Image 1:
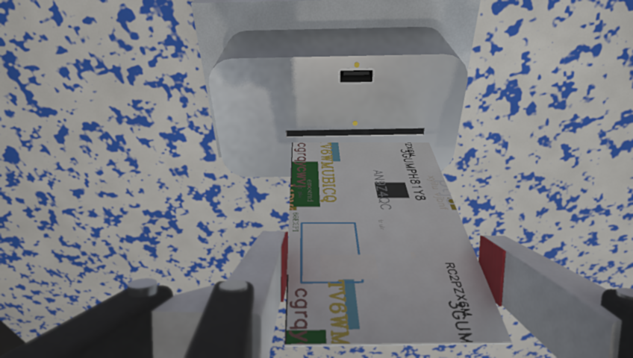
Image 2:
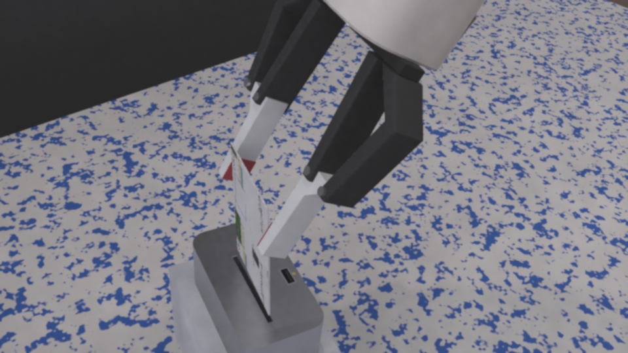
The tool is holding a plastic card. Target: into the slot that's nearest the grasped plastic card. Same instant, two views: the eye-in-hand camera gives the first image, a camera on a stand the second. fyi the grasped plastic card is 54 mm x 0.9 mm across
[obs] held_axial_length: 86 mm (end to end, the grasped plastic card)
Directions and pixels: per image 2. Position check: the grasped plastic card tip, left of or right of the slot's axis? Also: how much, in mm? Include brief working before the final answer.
Tip at (252, 280), slot at (251, 287)
Gap along the axis ≈ 8.3 mm
Pushed straight in, it lands at (252, 289)
Its miss has a component of 1.0 px right
Scale that way ≈ 1.65 px/mm
Offset = 1.0 / 1.65 = 0.6 mm
Answer: Right, 0.6 mm

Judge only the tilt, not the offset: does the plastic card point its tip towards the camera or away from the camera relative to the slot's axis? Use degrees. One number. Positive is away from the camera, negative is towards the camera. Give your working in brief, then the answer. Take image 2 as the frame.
If it were straight, the plastic card would be seen about 41° from end-on
It's seen about 38° from end-on
Its rear end leans 41 - 38 = 3° towards the camera, so its tip points away from the camera
Answer: 3

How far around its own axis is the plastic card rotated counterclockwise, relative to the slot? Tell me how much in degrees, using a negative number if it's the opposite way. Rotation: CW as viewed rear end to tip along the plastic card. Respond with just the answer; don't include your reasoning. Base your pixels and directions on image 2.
-2

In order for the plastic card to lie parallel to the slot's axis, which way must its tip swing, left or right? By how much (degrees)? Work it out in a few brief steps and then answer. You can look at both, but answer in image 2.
Tip at (252, 280)
50 mm back along its center line: (250, 223)
If it were straight, that would be at (255, 219)
The difference has a component of 4.2 px left
At about 1.84 px/mm, that's 4.2 / 1.84 = 2.3 mm
Its rear end leans asin(2.3 / 50) = 3° that way, so its tip points right
Answer: Left, 3°

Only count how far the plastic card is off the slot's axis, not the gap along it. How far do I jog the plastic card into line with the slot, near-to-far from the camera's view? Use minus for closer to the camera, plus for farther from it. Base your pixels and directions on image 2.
+1.7 mm

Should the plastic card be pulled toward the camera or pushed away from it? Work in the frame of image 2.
pushed
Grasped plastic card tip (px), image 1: (360, 143)
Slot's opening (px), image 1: (354, 132)
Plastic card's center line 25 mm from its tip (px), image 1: (368, 183)
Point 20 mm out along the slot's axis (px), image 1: (358, 158)
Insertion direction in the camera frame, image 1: [0.01, -0.57, 0.82]
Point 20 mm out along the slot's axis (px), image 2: (252, 264)
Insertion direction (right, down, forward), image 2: [-0.08, 0.77, 0.63]
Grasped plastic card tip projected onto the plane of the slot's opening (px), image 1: (359, 133)
